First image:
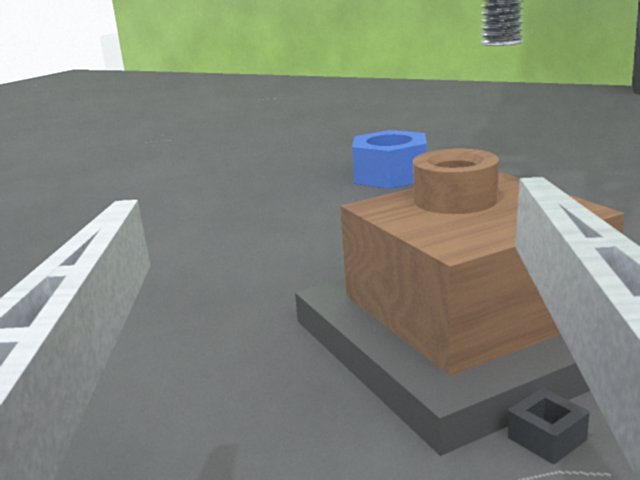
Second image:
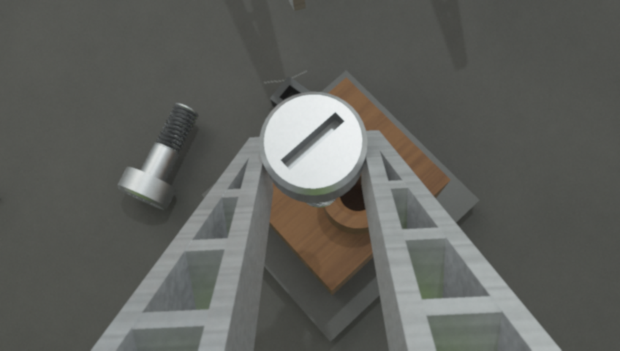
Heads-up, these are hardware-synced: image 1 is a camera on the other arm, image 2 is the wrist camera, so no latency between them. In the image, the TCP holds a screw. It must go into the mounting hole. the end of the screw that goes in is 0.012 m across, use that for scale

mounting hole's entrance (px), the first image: (455, 159)
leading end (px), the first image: (501, 43)
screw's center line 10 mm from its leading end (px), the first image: (502, 6)
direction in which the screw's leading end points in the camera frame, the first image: [0.07, 0.93, 0.36]
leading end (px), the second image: (318, 187)
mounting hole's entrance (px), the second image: (357, 192)
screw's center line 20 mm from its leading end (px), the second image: (316, 170)
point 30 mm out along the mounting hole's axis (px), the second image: (361, 168)
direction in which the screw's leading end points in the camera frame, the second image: [0.04, 0.24, 0.97]
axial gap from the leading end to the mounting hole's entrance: 32.2 mm
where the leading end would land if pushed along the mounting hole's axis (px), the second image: (321, 210)
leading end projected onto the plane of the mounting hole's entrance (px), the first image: (499, 153)
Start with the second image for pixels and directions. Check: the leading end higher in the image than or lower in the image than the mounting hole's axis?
lower
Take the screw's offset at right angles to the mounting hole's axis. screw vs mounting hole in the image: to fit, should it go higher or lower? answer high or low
high
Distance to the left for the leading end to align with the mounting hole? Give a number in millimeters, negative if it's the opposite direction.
-12.4
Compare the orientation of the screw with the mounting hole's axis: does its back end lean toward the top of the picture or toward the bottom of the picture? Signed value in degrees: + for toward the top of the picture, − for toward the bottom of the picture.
-1
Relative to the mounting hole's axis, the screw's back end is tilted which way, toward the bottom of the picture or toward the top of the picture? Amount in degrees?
1° down
